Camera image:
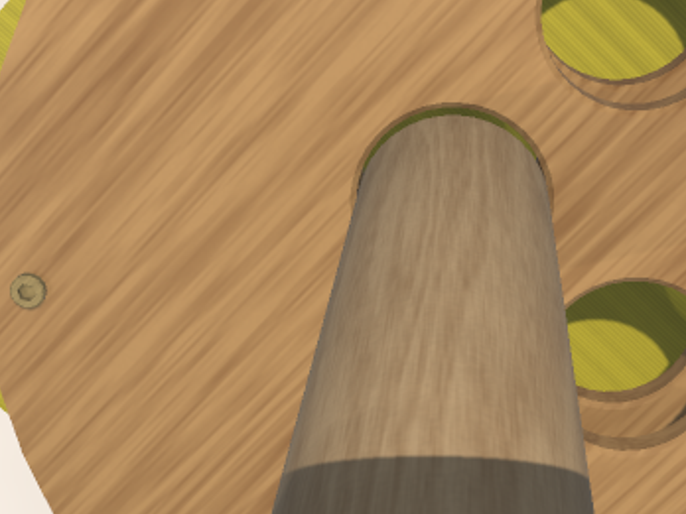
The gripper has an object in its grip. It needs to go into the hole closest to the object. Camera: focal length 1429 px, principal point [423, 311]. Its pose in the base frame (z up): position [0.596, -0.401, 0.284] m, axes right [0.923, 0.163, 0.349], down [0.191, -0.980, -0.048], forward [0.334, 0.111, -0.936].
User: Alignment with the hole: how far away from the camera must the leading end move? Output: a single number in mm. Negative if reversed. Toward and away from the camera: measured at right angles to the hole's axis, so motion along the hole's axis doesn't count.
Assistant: 0.0
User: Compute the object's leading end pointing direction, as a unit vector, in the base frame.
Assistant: [0.27, 0.48, -0.84]
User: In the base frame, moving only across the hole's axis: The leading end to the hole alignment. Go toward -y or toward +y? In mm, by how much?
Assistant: 0.0 mm
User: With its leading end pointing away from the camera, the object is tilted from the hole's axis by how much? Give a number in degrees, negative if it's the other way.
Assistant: -1.7
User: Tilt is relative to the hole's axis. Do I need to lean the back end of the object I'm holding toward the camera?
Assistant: Yes.
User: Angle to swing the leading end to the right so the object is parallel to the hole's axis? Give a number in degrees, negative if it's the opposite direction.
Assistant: -2.1
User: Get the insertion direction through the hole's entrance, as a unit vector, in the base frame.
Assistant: [0.25, 0.44, -0.86]
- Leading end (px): [453, 208]
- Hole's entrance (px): [452, 203]
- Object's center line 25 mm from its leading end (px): [449, 265]
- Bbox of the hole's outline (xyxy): [356, 109, 547, 293]
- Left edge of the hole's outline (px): [356, 209]
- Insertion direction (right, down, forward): [0.00, -0.34, 0.94]
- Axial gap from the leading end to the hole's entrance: 3.1 mm
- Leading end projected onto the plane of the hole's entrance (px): [452, 203]
